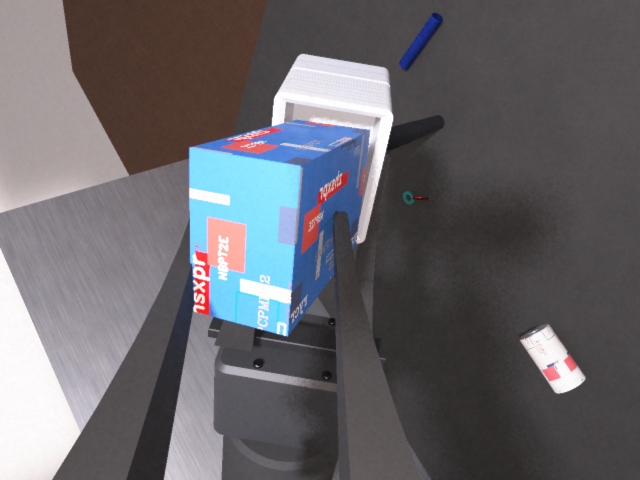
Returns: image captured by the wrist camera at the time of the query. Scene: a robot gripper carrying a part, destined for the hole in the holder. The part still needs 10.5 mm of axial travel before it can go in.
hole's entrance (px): (323, 174)
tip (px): (327, 183)
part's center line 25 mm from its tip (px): (303, 200)
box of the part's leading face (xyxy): [288, 119, 370, 244]
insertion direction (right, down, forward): [0.10, -0.55, 0.83]
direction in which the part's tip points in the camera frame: [0.31, -0.32, 0.90]
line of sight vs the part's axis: 21 degrees
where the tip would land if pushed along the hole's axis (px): (329, 170)
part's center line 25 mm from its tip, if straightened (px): (320, 220)

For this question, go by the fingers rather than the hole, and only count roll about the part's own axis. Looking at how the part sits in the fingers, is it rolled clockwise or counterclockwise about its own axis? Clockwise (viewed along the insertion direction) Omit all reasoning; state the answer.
clockwise

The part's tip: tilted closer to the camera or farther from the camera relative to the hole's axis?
farther

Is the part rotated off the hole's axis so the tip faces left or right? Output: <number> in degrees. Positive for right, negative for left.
15

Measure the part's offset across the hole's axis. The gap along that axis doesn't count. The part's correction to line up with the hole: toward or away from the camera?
Away

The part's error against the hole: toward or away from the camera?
Toward

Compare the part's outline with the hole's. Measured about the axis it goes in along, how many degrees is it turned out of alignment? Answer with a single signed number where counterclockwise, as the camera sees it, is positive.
+5 degrees

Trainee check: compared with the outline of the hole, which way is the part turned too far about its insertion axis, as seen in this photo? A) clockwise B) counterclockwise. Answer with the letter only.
B
